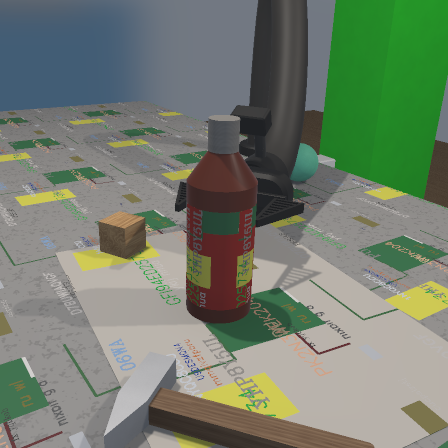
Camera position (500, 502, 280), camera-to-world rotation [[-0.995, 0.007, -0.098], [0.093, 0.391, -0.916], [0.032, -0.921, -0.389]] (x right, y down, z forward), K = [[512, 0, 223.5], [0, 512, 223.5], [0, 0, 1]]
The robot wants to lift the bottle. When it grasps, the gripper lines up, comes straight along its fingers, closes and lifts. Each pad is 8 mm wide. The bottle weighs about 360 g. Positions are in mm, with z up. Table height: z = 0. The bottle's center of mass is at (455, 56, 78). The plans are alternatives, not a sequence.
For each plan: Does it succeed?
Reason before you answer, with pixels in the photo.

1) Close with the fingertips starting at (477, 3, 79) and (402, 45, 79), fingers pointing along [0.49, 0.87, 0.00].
Open fingertips: (195, 213) and (273, 229)
Their height above the table: 79 mm
Way in: clear.
Between the pads: nothing. They close 3 mm short of it.
Answer: No.

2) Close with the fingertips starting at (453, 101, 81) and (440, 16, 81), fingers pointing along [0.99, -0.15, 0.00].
Open fingertips: (227, 253) and (231, 217)
Their height above the table: 81 mm
Way in: clear.
The fingers overlap it by 24 mm from their tips.
Width at the pads: 62 mm
Once gripped, the pads press on it about 15° from head-on.
Weight: about 360 g
Center of mass: (220, 235)
The pads can hold that.
Answer: Yes.

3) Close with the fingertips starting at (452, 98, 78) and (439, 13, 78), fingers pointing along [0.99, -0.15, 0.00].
Open fingertips: (228, 254) and (232, 218)
Their height above the table: 78 mm
Way in: clear.
The fingers overlap it by 23 mm from their tips.
Width at the pads: 61 mm
Once gripped, the pads press on it about 20° from head-on.
Weight: about 360 g
Center of mass: (220, 235)
The pads can hold that.
Answer: Yes.

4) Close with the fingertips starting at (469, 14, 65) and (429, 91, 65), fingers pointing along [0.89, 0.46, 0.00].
Open fingertips: (204, 231) and (251, 264)
Their height above the table: 65 mm
Way in: clear.
The fingers overlap it by 25 mm from their tips.
Width at the pads: 63 mm
Once gripped, the pads press on it about 15° from head-on.
Weight: about 360 g
Center of mass: (220, 235)
The pads can hold that.
Answer: Yes.

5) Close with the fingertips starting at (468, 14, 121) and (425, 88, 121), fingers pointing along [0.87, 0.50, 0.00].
Open fingertips: (205, 179) and (259, 205)
Their height above the table: 121 mm
Way in: clear.
The fingers overlap it by 22 mm from their tips.
Width at the pads: 61 mm
Once gripped, the pads press on it about 20° from head-on.
Weight: about 360 g
Center of mass: (220, 235)
The pads can hold that.
Answer: Yes.
